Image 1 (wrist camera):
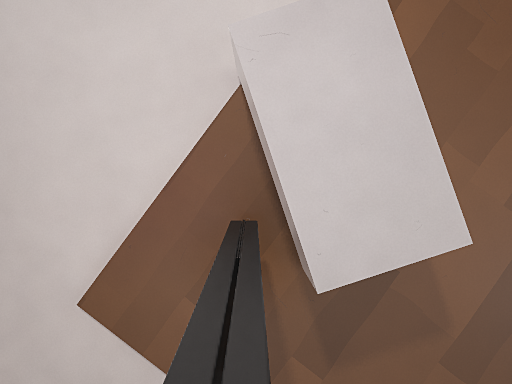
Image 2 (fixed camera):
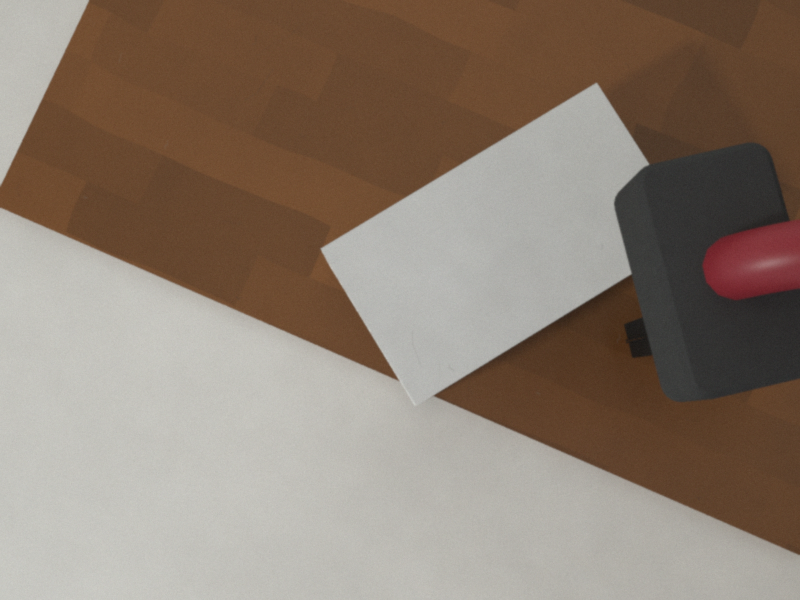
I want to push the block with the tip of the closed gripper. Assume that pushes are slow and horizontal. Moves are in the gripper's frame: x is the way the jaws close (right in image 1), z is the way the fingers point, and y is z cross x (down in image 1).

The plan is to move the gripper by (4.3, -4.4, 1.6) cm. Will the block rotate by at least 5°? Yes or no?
No
